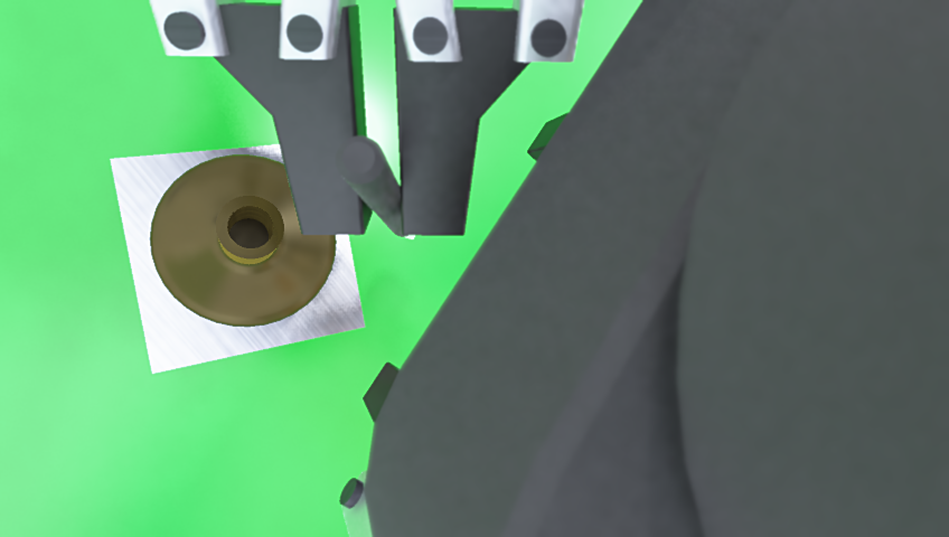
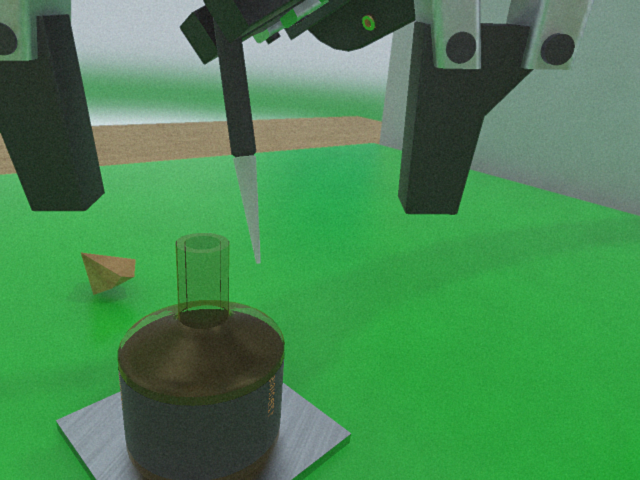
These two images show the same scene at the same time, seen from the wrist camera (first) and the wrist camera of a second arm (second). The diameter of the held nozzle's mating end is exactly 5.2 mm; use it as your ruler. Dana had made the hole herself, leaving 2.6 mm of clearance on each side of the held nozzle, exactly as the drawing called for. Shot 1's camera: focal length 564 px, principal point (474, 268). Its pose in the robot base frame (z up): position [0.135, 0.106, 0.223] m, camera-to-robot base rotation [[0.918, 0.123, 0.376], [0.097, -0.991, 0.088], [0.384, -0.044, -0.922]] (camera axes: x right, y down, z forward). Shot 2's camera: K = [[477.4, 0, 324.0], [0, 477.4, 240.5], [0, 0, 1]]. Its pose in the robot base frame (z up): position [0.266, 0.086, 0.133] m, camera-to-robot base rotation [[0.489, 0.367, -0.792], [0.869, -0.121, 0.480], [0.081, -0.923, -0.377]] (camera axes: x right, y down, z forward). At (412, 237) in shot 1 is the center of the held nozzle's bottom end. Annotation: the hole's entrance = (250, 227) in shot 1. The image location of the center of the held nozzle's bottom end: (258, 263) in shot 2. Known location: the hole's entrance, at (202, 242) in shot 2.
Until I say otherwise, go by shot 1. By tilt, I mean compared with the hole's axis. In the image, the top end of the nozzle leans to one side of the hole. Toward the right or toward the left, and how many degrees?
Toward the left, 21°

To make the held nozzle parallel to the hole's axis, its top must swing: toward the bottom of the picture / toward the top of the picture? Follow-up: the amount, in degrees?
1° down

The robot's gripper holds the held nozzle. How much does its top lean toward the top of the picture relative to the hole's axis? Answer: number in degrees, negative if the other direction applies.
1

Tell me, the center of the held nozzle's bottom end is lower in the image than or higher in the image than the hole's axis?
lower

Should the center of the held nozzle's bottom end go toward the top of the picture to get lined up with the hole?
yes
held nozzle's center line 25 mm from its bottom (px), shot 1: (402, 223)
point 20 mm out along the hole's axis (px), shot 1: (252, 216)
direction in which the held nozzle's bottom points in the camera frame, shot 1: [-0.03, 0.06, 1.00]
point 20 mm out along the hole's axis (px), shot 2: (201, 177)
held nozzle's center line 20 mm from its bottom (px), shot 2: (246, 175)
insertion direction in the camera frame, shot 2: [-0.08, 0.92, 0.38]
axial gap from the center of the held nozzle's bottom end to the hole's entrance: 9.8 mm
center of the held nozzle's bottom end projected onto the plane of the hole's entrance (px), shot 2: (257, 300)
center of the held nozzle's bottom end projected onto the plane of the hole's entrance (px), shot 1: (401, 240)

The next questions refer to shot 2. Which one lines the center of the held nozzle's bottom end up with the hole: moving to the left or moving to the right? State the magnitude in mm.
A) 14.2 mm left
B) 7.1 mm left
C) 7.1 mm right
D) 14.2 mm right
A

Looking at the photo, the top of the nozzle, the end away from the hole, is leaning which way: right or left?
left

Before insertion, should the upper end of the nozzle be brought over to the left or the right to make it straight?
right
